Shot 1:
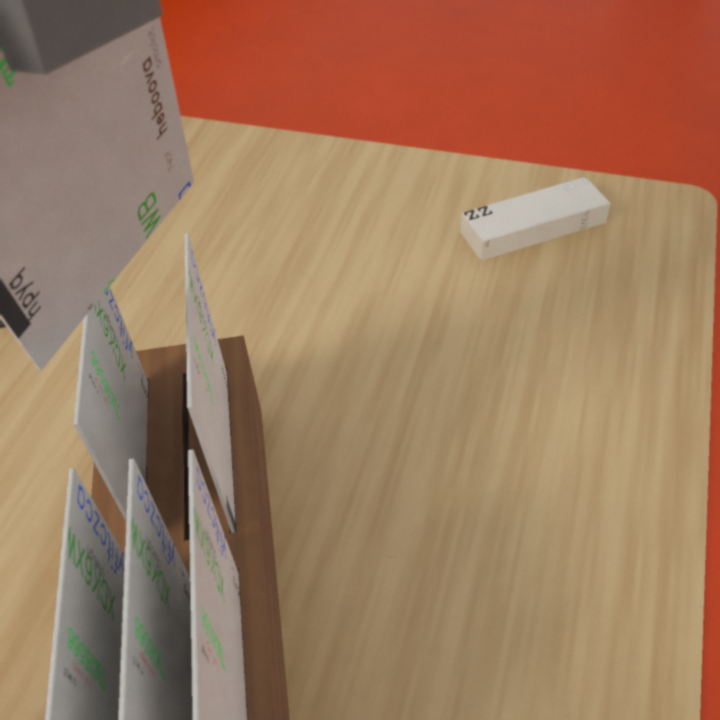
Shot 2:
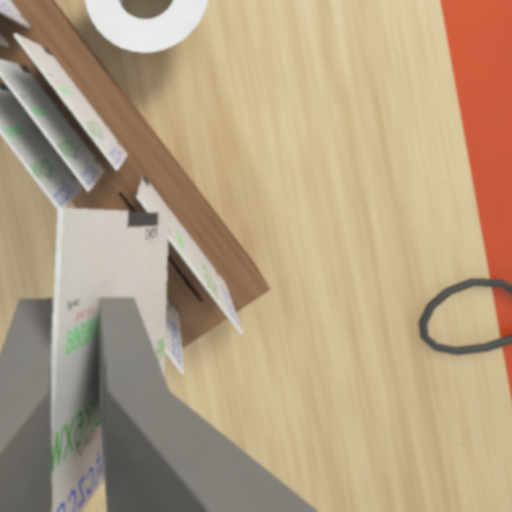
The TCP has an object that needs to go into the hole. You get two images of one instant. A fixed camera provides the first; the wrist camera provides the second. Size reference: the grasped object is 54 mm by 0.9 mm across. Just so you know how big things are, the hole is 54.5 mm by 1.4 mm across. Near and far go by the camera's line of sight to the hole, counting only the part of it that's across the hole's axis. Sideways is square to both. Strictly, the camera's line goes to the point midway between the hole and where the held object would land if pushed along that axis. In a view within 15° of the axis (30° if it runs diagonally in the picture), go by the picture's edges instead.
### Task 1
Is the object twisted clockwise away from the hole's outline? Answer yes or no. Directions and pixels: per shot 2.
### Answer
Yes
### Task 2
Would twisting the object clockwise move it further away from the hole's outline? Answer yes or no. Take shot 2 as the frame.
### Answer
Yes
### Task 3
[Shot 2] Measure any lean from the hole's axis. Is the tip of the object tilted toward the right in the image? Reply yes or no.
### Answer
yes
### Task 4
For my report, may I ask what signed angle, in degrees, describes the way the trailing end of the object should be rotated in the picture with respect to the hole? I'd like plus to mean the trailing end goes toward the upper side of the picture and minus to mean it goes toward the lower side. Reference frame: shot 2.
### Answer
-10°
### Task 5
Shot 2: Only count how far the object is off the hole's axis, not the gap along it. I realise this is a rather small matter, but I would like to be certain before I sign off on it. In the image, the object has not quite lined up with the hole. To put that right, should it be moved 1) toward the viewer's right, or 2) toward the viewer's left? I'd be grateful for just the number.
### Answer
2
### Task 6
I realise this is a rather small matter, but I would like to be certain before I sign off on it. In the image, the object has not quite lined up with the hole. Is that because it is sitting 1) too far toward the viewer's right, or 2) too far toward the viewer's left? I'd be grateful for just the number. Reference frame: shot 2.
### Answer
1
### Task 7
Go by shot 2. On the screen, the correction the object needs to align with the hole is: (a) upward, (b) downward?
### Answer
(a) upward
